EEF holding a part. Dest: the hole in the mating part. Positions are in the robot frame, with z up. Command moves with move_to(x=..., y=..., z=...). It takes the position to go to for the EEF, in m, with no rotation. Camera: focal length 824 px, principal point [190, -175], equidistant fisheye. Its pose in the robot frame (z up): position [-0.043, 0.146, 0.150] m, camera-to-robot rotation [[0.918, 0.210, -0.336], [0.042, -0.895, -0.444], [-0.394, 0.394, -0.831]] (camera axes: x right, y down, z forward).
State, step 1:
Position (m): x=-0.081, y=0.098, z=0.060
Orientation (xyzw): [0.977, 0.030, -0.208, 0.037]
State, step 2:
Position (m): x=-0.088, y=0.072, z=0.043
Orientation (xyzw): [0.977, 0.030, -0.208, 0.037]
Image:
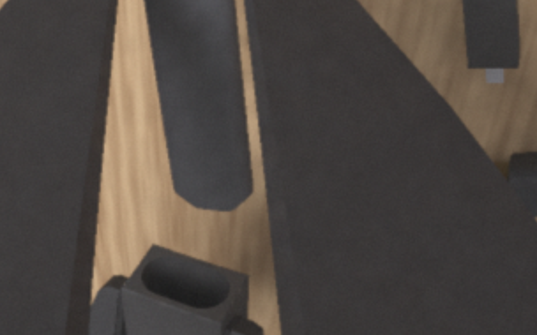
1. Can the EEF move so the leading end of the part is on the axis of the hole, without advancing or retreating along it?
move_to(x=-0.094, y=0.072, z=0.045)
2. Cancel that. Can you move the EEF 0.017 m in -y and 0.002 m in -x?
move_to(x=-0.090, y=0.055, z=0.043)
